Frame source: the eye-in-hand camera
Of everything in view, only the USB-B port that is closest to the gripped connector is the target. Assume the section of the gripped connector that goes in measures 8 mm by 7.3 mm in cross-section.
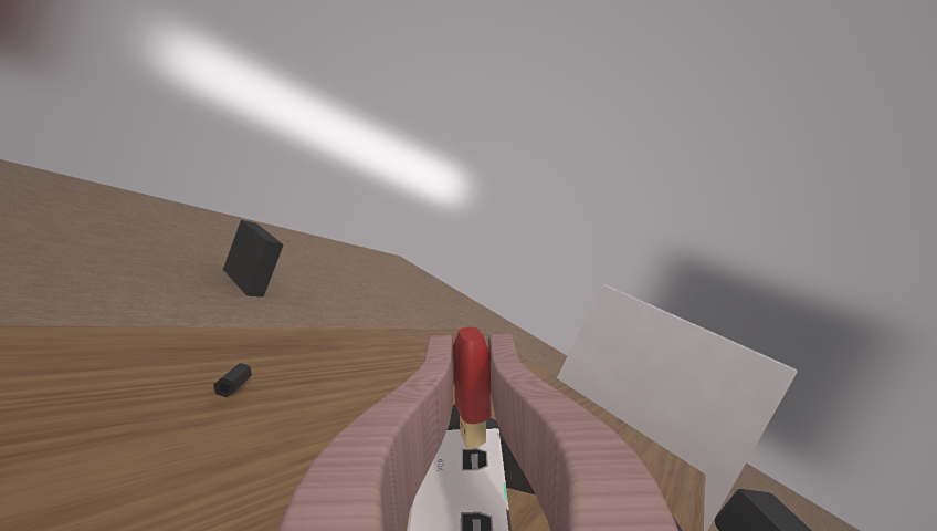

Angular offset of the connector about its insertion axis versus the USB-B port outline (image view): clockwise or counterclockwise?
counterclockwise

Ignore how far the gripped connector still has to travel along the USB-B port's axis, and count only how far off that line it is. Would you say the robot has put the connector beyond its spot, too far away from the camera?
Yes

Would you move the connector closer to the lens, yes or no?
Yes
